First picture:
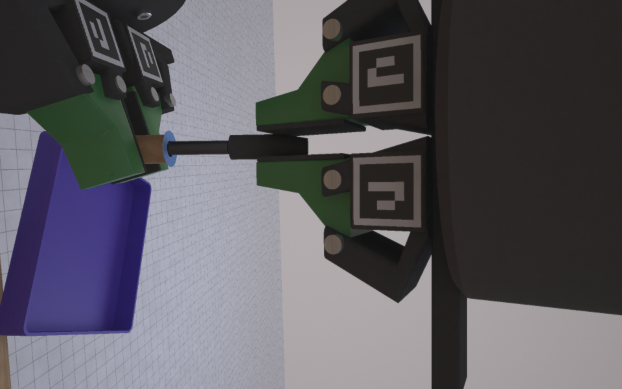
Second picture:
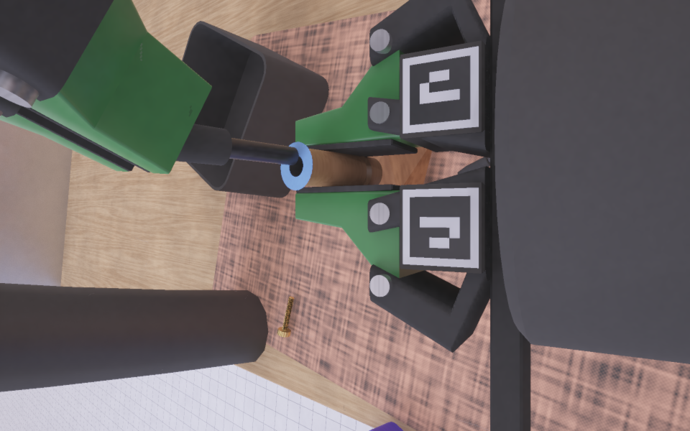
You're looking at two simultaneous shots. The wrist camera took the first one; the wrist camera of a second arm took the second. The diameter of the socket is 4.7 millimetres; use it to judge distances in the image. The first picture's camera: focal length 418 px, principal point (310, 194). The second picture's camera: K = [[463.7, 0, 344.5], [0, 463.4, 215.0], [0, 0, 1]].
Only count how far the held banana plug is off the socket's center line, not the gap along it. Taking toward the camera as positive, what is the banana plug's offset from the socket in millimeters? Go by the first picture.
2 mm
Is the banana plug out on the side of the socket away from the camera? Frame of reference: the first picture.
No
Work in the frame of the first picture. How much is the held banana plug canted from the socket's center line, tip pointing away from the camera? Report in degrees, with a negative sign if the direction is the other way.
0
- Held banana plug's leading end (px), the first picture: (169, 148)
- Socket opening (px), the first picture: (170, 148)
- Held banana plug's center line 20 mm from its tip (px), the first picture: (238, 147)
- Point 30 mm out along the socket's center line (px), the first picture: (272, 145)
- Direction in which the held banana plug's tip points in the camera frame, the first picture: [-1.00, 0.01, 0.06]
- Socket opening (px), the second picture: (296, 166)
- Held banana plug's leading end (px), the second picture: (294, 156)
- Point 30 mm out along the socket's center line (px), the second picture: (164, 152)
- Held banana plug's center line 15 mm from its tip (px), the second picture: (235, 148)
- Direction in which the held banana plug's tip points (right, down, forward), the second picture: [0.69, 0.01, 0.72]
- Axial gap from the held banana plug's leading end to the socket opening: 1 mm
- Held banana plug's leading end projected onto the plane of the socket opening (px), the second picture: (296, 156)
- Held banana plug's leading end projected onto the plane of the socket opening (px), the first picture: (167, 148)
